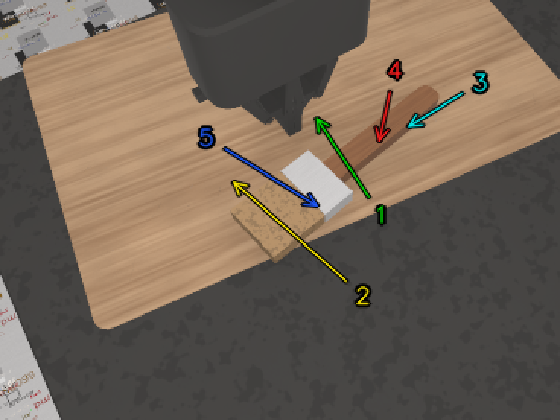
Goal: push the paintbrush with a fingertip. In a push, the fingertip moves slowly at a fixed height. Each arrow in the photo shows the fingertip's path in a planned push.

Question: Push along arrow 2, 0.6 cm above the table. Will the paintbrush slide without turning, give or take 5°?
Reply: No
